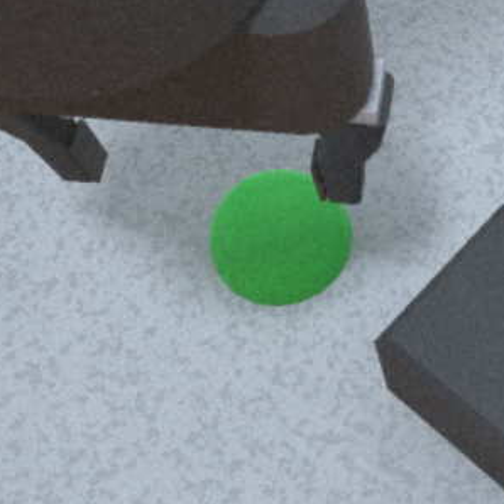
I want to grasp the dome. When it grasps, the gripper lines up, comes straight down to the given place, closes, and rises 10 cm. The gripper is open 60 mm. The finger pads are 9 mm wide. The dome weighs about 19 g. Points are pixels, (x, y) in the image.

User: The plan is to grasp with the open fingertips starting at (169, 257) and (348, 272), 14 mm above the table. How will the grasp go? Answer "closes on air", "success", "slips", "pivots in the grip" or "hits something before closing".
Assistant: slips
